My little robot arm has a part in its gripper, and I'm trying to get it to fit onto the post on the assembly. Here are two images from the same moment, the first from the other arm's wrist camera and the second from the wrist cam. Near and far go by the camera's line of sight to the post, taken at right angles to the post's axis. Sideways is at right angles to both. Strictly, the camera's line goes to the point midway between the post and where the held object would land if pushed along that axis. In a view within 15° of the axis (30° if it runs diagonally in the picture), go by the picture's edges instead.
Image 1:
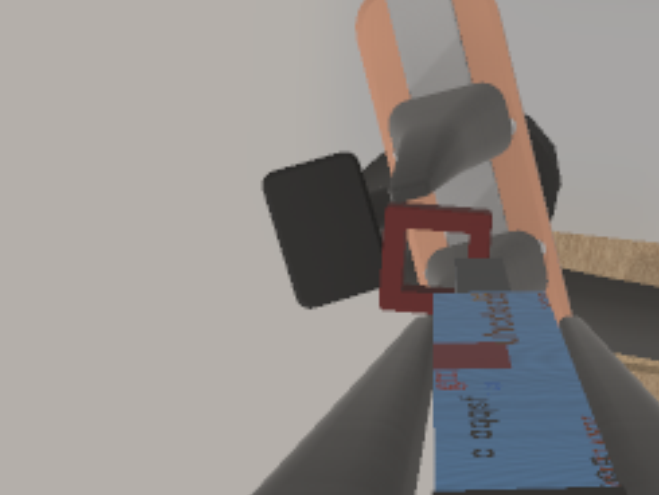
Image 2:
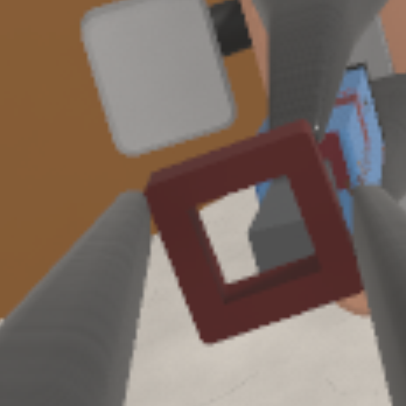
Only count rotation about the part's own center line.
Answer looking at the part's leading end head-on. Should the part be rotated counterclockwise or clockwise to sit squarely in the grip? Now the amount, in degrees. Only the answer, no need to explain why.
19 degrees counterclockwise
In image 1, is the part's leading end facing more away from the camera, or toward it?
toward
